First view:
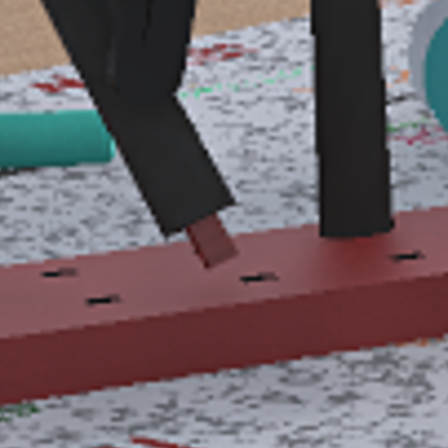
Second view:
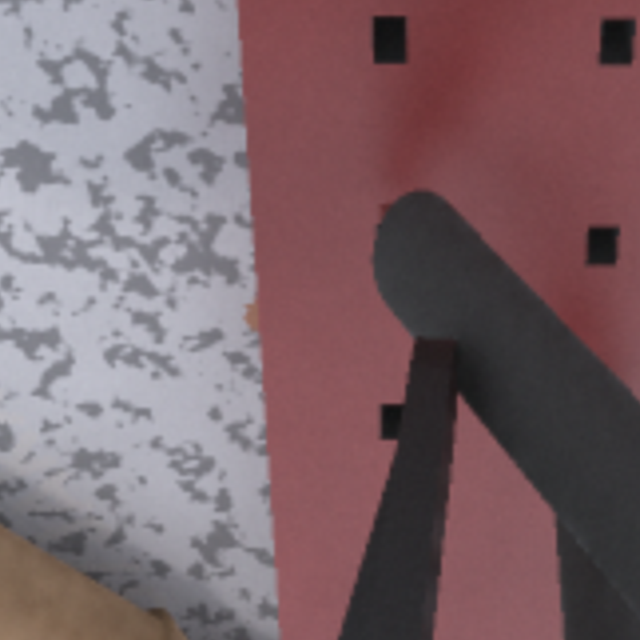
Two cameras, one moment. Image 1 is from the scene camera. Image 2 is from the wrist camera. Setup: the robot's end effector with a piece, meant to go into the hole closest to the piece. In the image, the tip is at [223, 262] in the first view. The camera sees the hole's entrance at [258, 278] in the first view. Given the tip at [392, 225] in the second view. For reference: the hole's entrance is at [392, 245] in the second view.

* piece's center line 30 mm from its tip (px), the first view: [117, 66]
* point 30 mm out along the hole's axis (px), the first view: [246, 61]
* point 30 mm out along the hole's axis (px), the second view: [372, 549]
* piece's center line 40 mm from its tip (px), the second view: [609, 470]
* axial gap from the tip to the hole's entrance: 2.7 mm
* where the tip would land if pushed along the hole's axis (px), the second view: [394, 203]
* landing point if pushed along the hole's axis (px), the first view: [224, 282]

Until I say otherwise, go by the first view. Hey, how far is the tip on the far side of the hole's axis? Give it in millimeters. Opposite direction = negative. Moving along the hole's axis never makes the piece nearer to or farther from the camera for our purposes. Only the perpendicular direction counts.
-1.3

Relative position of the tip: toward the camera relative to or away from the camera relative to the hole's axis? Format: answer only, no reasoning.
toward

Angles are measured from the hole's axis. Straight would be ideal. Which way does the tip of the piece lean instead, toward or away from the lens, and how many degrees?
Toward the lens, 15°

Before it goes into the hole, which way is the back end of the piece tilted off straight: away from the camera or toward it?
The back end is tilted 15° away from the camera.

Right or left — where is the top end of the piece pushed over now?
It is pushed over to the left.

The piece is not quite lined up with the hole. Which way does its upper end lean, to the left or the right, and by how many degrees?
To the left, 24°

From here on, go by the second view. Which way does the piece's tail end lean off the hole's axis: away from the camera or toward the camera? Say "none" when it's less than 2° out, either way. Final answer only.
toward

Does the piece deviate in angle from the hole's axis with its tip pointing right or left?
left

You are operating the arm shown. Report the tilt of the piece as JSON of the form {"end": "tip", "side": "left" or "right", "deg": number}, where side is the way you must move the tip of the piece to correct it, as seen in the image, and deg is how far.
{"end": "tip", "side": "right", "deg": 20}
